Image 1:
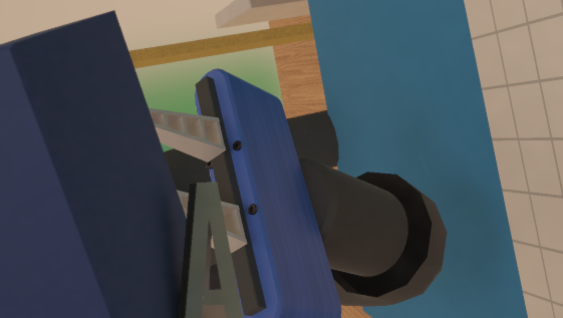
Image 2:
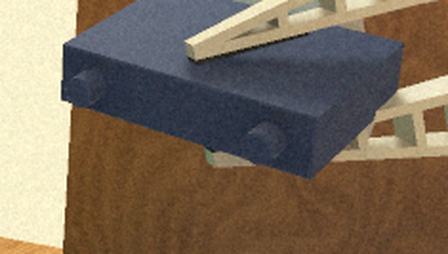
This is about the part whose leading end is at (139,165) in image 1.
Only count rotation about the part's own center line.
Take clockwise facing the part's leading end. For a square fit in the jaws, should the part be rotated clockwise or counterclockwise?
counterclockwise
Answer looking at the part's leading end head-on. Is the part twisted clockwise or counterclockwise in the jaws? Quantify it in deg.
clockwise, 16 degrees
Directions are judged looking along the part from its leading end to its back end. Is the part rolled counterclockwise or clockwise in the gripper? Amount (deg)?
clockwise, 16 degrees
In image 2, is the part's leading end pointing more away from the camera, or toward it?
toward
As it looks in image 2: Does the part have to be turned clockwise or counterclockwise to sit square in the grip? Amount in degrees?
counterclockwise, 16 degrees
